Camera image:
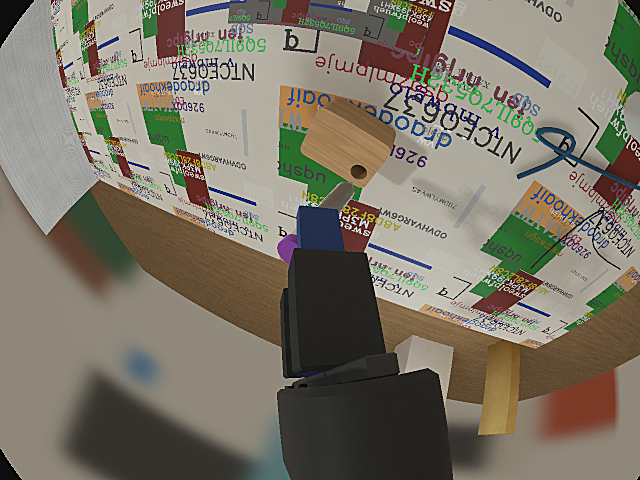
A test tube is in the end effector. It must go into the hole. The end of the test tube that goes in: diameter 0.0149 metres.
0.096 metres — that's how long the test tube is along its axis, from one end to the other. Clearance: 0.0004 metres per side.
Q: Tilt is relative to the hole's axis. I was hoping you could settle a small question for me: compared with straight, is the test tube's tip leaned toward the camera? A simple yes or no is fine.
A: No
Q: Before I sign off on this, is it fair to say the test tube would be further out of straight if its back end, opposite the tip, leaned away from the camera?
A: No
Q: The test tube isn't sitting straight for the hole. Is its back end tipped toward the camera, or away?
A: Toward
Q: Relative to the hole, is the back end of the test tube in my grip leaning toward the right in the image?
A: No
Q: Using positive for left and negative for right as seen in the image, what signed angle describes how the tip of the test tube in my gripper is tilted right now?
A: -7°
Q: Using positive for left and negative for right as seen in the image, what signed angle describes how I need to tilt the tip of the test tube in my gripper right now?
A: 7°
